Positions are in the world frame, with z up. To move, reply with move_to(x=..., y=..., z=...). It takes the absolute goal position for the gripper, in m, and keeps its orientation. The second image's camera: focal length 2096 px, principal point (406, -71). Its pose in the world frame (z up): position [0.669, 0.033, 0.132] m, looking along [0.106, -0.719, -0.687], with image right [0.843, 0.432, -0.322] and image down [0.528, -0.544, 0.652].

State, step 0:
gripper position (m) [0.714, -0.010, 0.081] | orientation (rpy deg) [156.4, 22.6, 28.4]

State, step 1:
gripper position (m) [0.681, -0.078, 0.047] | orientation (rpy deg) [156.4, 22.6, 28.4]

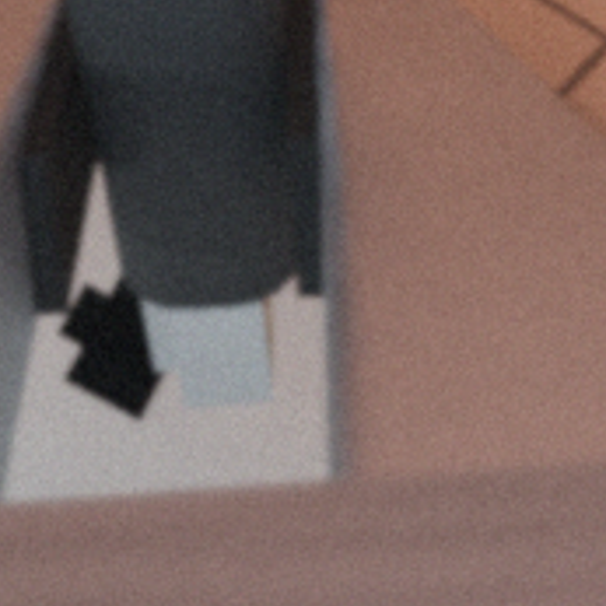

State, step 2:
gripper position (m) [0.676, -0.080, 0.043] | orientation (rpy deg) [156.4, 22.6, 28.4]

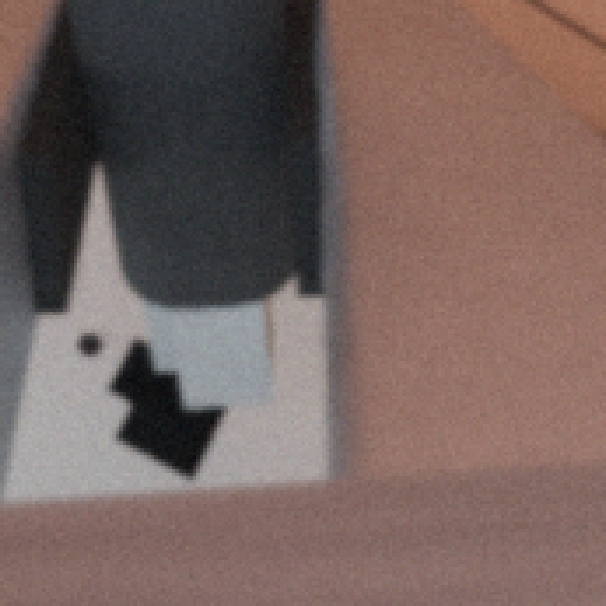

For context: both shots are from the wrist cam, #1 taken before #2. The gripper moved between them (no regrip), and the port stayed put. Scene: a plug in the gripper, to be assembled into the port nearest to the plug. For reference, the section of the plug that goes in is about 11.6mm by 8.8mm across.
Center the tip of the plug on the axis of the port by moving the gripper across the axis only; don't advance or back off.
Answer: move_to(x=0.676, y=-0.080, z=0.044)

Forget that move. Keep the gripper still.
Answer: move_to(x=0.676, y=-0.080, z=0.043)

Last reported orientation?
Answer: [156.4, 22.6, 28.4]
